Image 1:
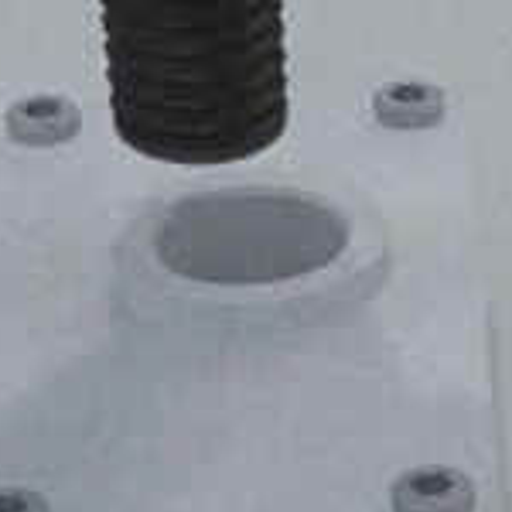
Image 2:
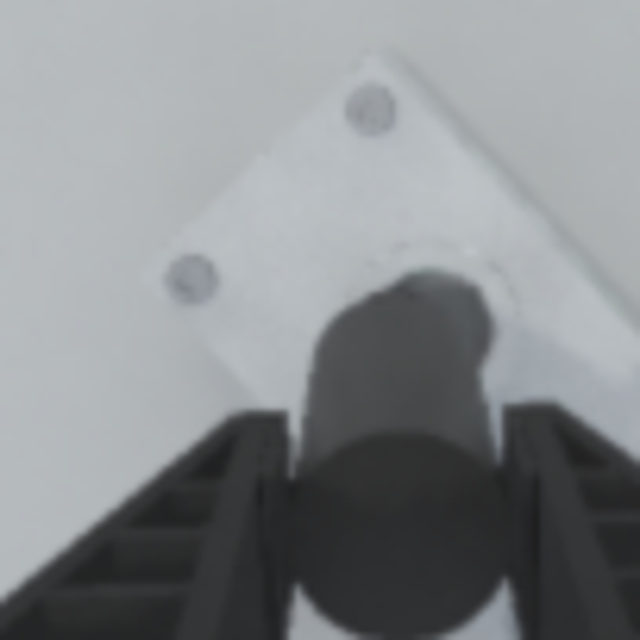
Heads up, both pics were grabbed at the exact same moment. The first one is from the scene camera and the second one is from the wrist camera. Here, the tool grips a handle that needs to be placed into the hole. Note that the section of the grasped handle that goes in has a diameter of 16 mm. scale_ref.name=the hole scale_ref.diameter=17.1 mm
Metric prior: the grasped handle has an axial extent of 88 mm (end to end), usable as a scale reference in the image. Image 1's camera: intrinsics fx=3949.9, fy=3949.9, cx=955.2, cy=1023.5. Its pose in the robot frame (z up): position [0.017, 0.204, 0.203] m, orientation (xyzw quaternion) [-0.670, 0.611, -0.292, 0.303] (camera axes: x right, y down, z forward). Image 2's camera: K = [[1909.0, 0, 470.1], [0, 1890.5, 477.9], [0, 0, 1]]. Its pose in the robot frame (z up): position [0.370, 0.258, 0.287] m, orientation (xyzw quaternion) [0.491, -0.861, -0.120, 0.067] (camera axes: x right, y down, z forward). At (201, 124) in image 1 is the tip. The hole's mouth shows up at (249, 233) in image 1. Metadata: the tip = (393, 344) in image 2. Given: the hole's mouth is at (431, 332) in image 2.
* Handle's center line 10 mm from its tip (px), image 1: (193, 21)
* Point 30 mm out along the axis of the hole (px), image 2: (426, 379)
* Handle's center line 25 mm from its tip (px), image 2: (395, 385)
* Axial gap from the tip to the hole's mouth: 9.2 mm
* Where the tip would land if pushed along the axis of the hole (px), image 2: (396, 330)
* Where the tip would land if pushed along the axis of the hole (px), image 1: (211, 217)
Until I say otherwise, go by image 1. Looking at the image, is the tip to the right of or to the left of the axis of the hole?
Left
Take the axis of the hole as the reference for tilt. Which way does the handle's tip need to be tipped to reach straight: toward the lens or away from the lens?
Toward the lens, by 2°.
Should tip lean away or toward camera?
toward
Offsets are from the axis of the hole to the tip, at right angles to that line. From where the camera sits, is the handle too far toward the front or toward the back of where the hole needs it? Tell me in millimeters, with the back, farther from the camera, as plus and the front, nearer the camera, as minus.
+3.6 mm
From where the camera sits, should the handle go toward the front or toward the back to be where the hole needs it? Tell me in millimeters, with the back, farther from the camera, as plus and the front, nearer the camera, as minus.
-3.6 mm
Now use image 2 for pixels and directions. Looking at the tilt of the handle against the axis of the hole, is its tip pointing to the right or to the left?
Left
